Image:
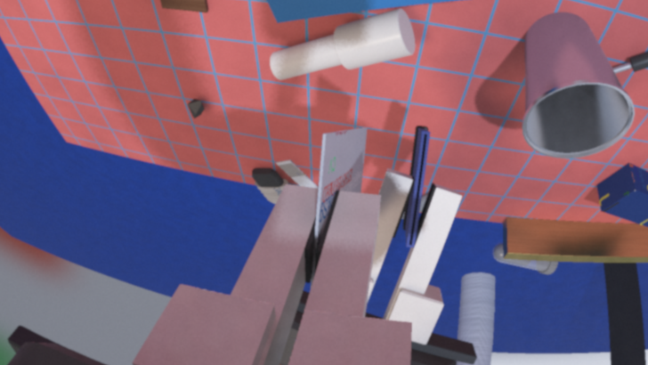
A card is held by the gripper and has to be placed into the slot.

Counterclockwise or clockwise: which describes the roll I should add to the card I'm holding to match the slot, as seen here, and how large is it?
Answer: Clockwise, 1.6°.
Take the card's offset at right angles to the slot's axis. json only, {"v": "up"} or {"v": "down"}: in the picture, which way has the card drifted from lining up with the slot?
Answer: {"v": "up"}
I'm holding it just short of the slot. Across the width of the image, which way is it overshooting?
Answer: To the left.
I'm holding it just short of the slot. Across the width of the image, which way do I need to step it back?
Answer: To the right.
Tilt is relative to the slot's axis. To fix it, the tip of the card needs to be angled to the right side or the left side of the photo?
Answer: It needs to be angled to the left side.
